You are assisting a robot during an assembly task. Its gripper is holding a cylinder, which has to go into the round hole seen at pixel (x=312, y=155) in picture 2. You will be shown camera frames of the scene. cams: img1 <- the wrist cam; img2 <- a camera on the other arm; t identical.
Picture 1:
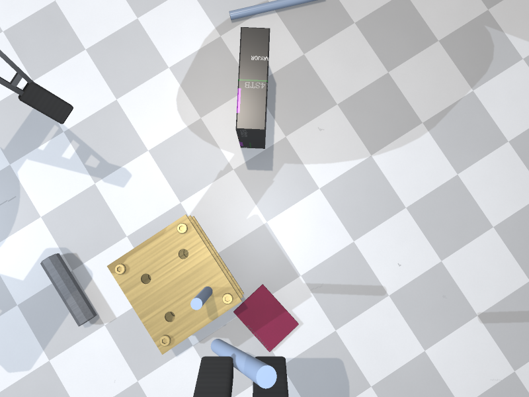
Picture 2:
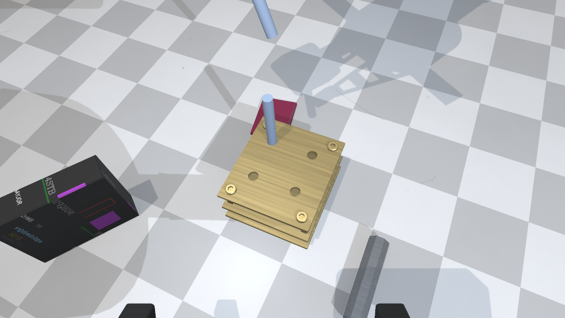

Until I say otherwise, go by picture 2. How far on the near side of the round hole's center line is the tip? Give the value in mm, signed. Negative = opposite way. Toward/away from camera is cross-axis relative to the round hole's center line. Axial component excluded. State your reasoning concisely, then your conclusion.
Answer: Picture 2: tip at (272, 35), round hole at (312, 155)
Picture 1: tip at (217, 345), round hole at (169, 316)
Let g be the gap along the axis, d the offset away from picture 2's camera, and s the offset to the right in picture 2
s ≈ -18.5 mm
In picture 2 it looks 52.7 mm out along the axis: 0.54 g + 0.84 d + 0.07 s = 52.7
In picture 1 it looks 21.0 mm across the axis (down is positive): 0.97 d + 0.25 s = 21.0
Solving: g = 58.9 mm, d = 26.4 mm
Final answer: -26.4

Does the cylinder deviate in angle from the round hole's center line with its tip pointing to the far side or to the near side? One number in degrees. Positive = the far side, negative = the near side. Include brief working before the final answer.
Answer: Tip at (272, 35)
10 mm back along its center line: (264, 15)
If it were straight, that would be at (270, 16)
The difference has a component of 2.6 px to the far side
At about 1.5 px/mm, that's 2.6 / 1.5 = 1.7 mm
Its back end leans asin(1.7 / 10) = 10° that way, so its tip points to the near side
Final answer: -10

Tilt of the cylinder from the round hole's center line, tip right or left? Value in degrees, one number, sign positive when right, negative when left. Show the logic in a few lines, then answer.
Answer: Tip at (272, 35)
10 mm back along its center line: (264, 15)
If it were straight, that would be at (270, 16)
The difference has a component of 6.6 px left
At about 2.33 px/mm, that's 6.6 / 2.33 = 2.8 mm
Its back end leans asin(2.8 / 10) = 16° that way, so its tip points right
Final answer: 16
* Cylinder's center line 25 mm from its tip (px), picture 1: (232, 355)
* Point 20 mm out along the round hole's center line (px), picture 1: (160, 325)
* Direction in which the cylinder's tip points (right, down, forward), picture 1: [-0.30, 0.22, 0.93]
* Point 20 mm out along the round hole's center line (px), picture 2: (313, 133)
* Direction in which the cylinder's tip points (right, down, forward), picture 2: [0.32, 0.64, 0.70]
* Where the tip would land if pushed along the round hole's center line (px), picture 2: (278, 117)
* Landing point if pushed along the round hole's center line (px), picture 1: (229, 314)

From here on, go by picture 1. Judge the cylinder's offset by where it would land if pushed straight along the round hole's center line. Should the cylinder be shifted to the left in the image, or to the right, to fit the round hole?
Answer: It should be shifted to the left.

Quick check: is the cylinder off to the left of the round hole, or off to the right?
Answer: It's off to the right.

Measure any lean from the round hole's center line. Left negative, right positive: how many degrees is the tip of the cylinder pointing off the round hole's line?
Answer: -17°

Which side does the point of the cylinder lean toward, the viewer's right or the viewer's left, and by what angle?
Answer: The viewer's left, 17°
